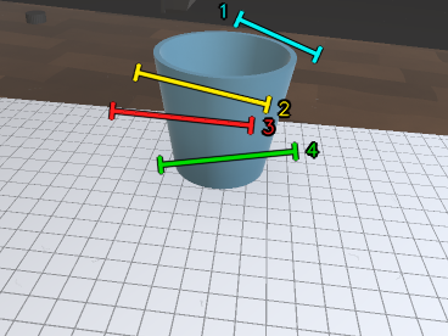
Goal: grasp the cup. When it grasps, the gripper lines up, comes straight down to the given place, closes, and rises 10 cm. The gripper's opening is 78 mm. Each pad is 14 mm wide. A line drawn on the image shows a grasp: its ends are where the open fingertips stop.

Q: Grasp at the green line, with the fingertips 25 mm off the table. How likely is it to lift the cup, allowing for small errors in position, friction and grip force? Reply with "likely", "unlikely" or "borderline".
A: unlikely
